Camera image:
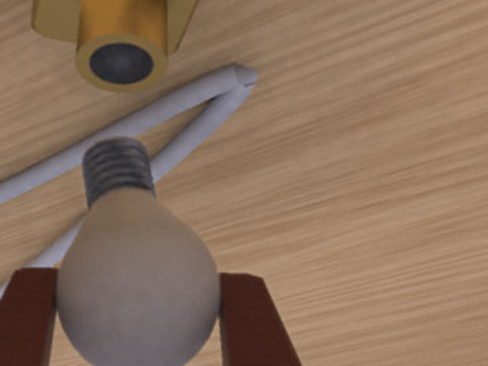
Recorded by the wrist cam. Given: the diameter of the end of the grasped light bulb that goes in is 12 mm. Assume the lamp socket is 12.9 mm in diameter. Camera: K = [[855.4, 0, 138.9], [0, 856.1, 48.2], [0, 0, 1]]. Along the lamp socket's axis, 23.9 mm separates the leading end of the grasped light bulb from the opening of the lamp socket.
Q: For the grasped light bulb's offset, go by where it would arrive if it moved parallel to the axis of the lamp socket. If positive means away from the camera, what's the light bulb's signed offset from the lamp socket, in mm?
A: -3.0 mm
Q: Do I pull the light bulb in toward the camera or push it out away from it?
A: Push it out away from the camera, 3.0 mm.
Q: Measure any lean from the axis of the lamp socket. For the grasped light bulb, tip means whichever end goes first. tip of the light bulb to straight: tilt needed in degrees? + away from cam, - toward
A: -5°
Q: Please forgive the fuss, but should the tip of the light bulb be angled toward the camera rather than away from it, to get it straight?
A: Yes
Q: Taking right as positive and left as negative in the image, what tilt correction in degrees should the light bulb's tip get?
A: 10°
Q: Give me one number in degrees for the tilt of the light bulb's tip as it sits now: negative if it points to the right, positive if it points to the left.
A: +10°
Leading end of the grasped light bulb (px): (114, 156)
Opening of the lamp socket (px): (121, 64)
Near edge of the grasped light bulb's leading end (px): (114, 135)
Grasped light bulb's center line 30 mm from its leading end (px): (141, 309)
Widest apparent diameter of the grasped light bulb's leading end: 65 px
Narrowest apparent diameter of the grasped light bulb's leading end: 41 px
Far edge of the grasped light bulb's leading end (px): (113, 176)
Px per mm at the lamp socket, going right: 5.0
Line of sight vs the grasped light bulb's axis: 51°
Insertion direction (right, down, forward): [0.03, -0.75, 0.66]
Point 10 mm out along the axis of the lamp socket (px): (119, 104)
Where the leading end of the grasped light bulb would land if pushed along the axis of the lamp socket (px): (119, 54)
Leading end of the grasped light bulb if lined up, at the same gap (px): (116, 165)
